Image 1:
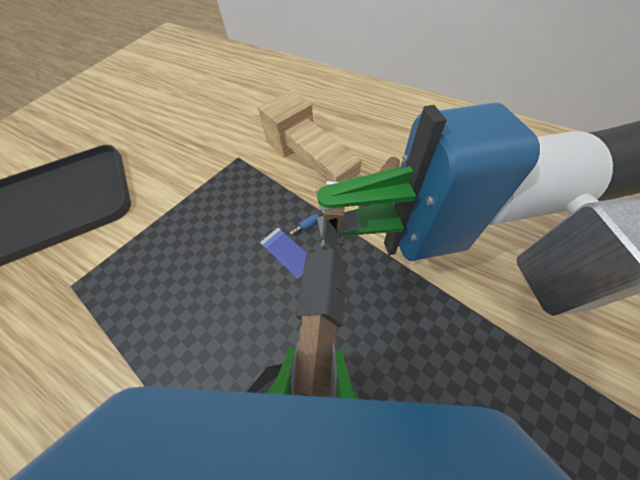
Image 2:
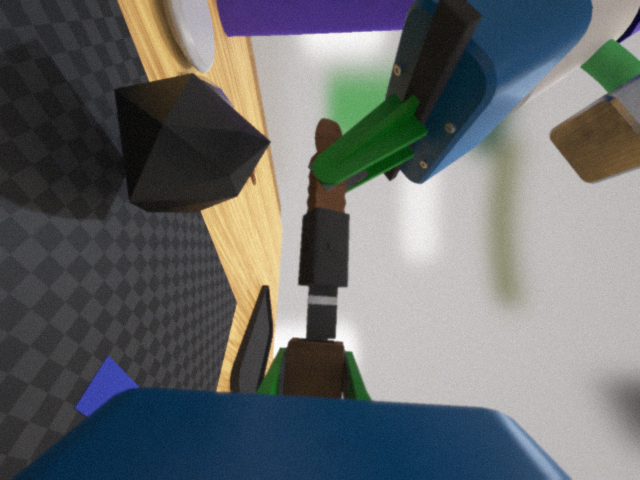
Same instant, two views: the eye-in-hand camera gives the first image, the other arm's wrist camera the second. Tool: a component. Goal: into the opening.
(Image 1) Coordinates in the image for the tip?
(330, 226)
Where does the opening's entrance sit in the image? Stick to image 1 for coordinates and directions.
(332, 227)
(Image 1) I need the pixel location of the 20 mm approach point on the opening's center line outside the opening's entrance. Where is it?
(330, 256)
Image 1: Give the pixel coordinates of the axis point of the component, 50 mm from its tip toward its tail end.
(321, 310)
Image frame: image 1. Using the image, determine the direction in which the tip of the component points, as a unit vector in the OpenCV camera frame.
[0.11, -0.83, 0.55]
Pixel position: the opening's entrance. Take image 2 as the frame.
(316, 340)
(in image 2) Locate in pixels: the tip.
(319, 339)
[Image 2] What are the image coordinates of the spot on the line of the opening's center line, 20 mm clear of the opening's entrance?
(320, 292)
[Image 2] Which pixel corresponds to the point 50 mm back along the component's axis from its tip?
(325, 226)
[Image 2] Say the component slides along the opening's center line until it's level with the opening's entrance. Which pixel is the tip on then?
(319, 340)
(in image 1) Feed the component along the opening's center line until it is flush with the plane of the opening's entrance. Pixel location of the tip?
(330, 225)
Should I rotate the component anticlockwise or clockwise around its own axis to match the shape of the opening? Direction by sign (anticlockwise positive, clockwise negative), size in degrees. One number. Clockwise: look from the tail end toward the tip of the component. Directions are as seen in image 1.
-31.0
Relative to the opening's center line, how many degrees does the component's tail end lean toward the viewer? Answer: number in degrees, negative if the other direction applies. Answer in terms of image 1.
-1.4
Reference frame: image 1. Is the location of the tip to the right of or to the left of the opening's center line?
Left
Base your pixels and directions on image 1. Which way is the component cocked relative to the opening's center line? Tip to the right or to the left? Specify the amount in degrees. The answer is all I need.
Right, 1.9 degrees
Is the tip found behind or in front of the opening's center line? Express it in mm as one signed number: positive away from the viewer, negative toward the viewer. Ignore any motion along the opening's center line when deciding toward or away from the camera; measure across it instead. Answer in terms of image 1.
-1.2
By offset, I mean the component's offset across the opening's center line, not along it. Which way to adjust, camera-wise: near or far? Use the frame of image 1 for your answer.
Far.
